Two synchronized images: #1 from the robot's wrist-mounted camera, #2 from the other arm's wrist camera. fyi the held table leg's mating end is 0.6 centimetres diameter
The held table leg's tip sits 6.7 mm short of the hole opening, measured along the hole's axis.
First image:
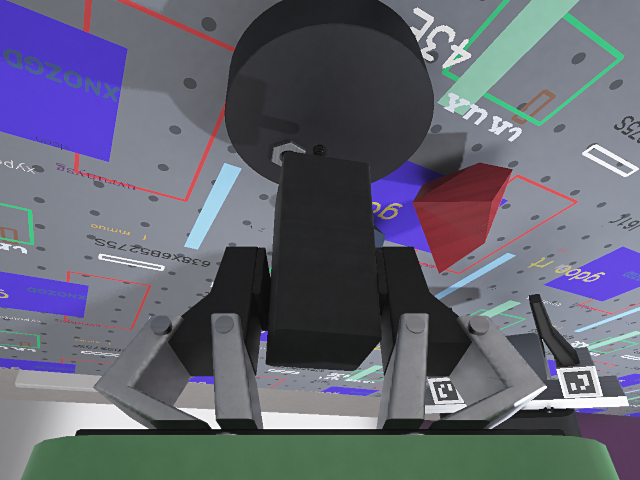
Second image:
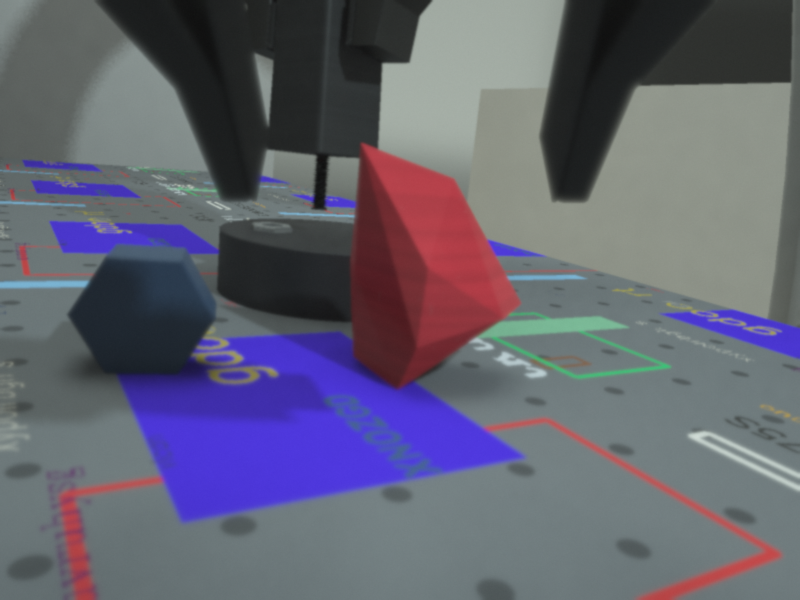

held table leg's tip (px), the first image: x=319, y=149
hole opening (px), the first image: x=288, y=157
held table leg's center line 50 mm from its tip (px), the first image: x=319, y=261
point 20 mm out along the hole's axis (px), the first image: x=288, y=195
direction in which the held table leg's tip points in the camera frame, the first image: [0.00, -0.81, 0.59]
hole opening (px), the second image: x=272, y=224
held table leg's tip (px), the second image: x=318, y=209
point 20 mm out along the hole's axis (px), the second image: x=275, y=167
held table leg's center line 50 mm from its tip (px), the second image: x=328, y=62
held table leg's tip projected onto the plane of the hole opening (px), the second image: x=317, y=228
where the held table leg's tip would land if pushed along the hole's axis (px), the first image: x=318, y=137
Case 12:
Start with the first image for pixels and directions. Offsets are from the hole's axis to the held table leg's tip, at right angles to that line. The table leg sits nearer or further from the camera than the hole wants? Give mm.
Nearer, 9.9 mm.
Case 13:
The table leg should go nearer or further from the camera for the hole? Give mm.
Further, 9.9 mm.
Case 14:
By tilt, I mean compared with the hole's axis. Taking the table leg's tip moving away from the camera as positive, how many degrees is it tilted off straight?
3°
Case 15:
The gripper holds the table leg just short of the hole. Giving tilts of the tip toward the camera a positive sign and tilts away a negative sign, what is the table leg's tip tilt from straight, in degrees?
-3°
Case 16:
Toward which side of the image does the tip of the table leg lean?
Right
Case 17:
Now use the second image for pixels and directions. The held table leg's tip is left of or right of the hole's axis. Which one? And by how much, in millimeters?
right, 15.9 mm
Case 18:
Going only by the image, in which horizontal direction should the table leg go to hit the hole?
Leftward
